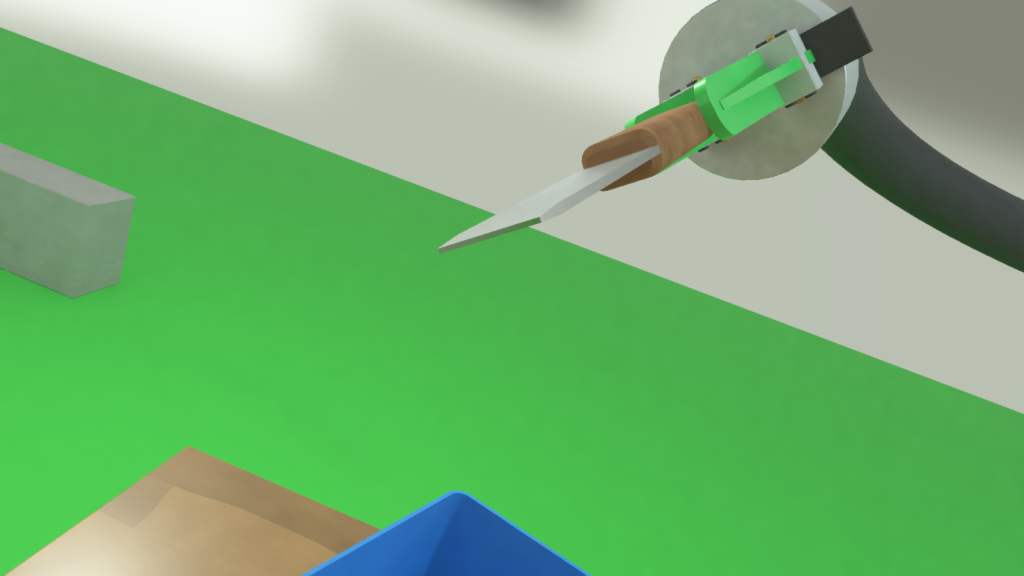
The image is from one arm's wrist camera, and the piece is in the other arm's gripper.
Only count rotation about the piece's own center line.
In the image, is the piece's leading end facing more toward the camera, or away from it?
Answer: toward
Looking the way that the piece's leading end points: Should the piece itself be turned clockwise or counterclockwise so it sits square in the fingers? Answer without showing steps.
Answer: clockwise
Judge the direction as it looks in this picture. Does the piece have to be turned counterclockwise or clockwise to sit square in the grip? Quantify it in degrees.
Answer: 9° counterclockwise
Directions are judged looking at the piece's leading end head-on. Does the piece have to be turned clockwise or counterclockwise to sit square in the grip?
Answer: counterclockwise
